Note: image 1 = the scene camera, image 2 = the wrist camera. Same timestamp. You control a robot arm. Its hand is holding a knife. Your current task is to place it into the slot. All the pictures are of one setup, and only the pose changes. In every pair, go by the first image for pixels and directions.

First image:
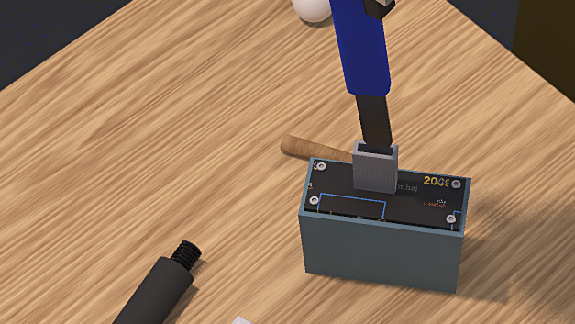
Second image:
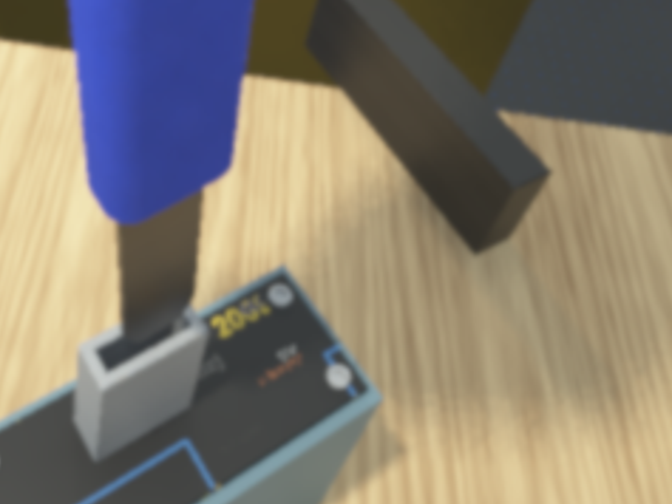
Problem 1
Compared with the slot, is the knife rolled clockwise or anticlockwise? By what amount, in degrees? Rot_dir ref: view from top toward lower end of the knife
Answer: 0°
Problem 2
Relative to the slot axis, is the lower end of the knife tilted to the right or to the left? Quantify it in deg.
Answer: Right, 5°
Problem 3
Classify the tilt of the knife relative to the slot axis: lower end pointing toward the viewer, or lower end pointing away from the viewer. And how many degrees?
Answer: 0°
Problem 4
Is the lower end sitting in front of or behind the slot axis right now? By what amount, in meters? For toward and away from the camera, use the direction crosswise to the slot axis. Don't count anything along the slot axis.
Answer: In front, 0.0015 m

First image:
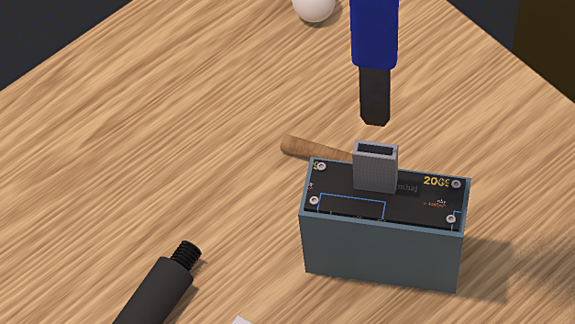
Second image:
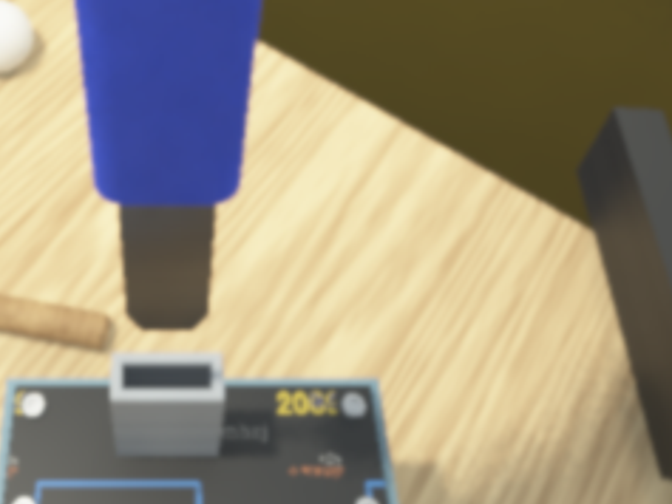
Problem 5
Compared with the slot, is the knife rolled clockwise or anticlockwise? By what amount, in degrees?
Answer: 0°
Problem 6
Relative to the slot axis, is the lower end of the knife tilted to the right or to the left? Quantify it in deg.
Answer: 0°
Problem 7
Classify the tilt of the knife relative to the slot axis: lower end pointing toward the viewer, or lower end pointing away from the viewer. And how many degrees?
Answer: 0°
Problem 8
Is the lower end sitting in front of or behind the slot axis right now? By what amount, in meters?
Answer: 0.0000 m

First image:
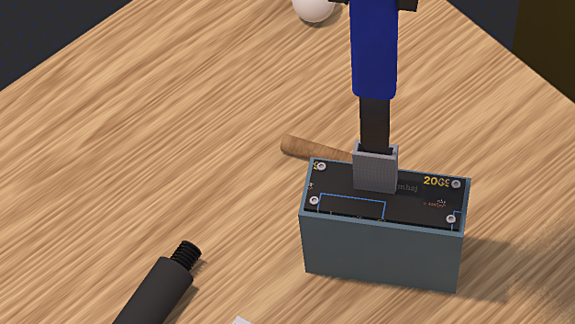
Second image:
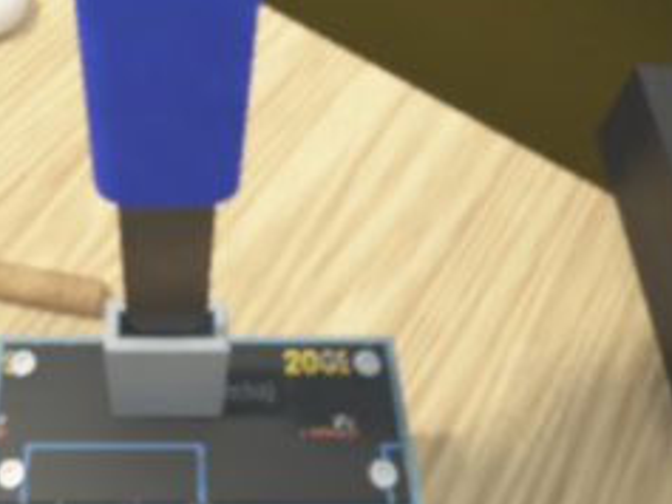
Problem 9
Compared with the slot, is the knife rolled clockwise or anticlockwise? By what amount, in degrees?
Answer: 0°
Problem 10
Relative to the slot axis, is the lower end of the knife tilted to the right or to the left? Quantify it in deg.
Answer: 0°
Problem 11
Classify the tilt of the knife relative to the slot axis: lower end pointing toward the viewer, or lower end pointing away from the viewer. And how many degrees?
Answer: 0°
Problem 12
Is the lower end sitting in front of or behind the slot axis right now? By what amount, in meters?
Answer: In front, 0.0014 m

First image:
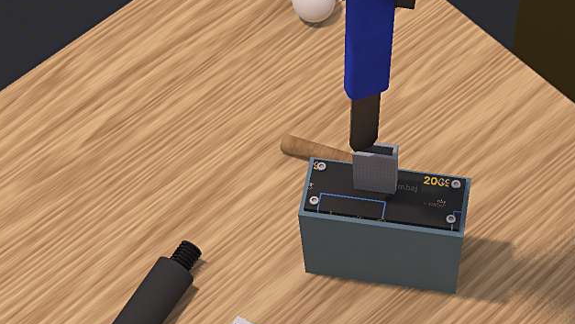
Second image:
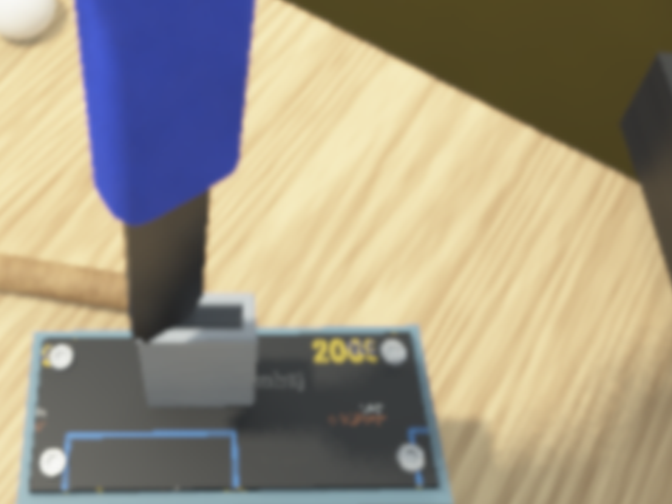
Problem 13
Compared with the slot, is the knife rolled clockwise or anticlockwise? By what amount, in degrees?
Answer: Anticlockwise, 31°
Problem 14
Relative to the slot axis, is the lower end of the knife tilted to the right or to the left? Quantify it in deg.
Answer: Left, 2°
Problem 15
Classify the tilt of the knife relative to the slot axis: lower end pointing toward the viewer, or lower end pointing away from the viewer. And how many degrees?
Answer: 0°
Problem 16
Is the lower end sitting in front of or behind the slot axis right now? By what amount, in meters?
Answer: In front, 0.0047 m

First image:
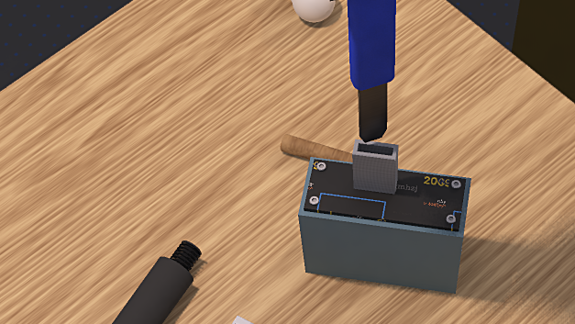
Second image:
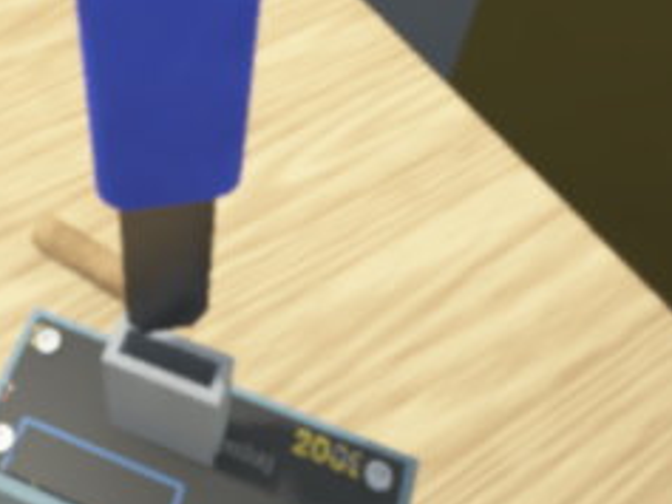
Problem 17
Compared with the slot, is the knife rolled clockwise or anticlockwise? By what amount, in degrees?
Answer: Anticlockwise, 30°
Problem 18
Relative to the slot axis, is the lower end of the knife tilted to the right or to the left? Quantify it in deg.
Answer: 0°
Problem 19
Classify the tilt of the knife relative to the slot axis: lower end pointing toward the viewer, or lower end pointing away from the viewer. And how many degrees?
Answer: 0°
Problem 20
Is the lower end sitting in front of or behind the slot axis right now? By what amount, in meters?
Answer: Behind, 0.0042 m

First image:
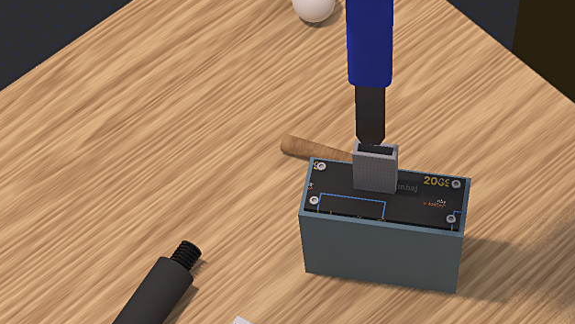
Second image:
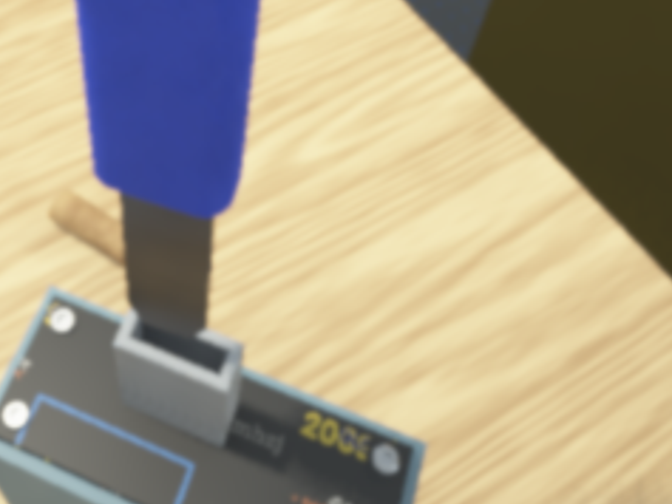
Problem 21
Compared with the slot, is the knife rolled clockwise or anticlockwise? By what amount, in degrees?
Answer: Anticlockwise, 3°
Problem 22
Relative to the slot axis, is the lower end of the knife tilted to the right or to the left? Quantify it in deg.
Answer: 0°
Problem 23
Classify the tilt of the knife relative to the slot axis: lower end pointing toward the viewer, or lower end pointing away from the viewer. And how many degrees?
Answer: Toward, 2°
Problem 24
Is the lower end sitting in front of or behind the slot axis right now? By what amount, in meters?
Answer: Behind, 0.0006 m
